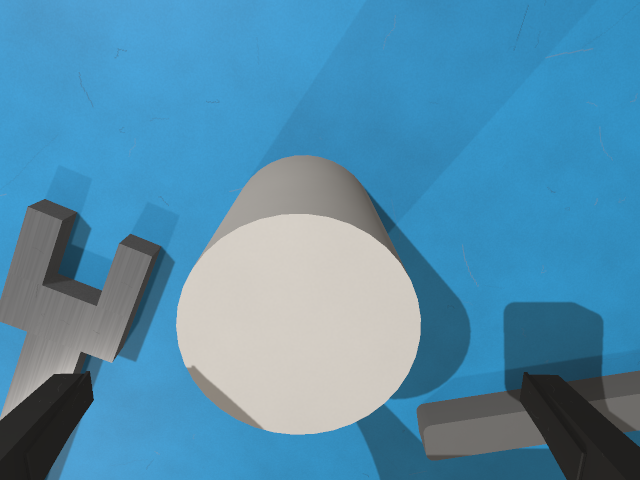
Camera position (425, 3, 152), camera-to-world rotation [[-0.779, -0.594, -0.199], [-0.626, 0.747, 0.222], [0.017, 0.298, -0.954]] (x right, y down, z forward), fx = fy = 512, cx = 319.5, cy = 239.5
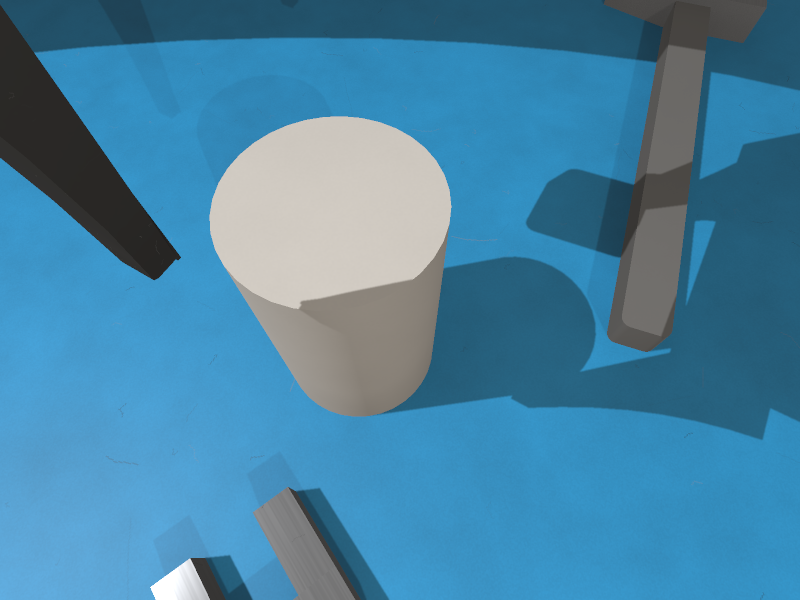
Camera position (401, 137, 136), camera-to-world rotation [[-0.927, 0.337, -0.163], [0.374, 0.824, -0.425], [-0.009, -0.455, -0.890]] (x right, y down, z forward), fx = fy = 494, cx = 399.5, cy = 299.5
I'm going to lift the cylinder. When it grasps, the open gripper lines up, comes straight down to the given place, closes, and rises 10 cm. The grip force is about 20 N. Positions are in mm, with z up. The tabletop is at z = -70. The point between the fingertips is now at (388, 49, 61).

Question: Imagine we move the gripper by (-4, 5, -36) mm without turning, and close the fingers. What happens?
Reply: It's held firmly, and lifts cleanly.

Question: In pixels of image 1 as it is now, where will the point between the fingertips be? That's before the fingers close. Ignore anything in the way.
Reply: (308, 331)
